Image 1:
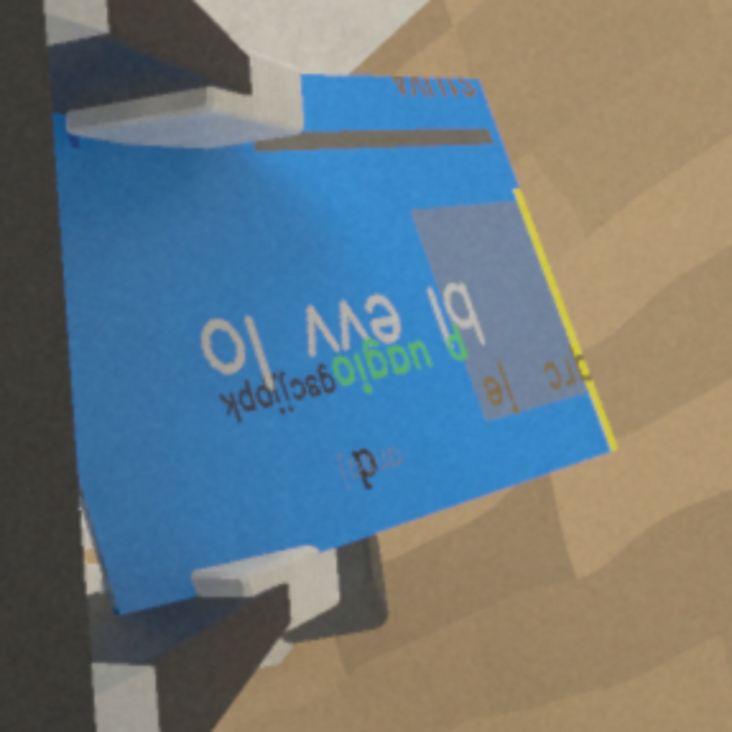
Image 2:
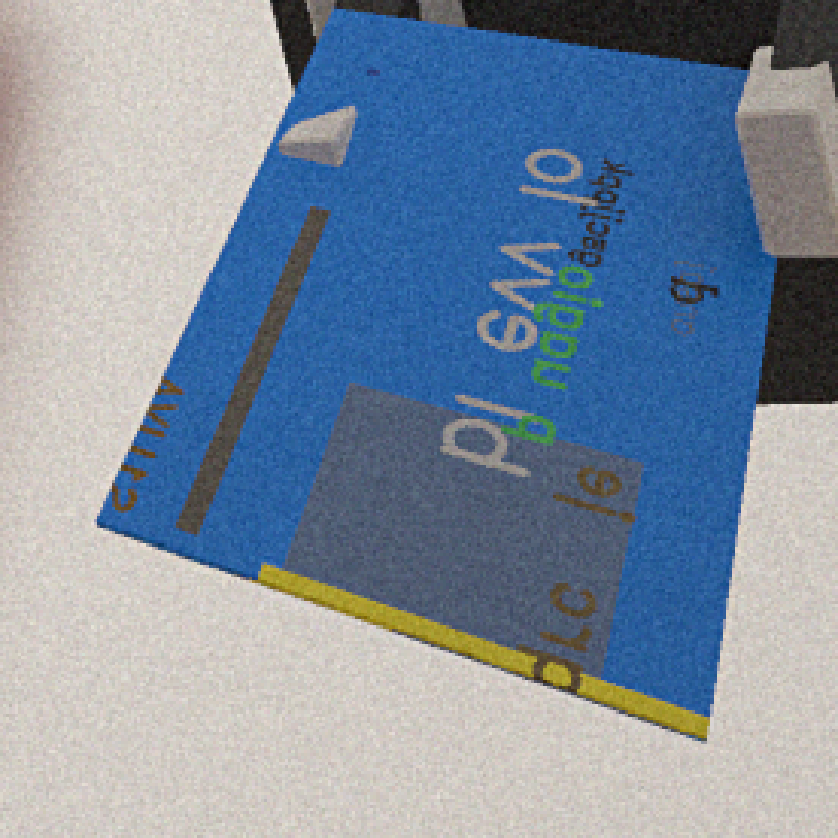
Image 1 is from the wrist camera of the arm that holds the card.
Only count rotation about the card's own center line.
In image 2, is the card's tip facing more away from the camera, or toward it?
toward
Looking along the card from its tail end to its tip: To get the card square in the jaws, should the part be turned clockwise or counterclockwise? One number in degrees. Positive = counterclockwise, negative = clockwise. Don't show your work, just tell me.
-16
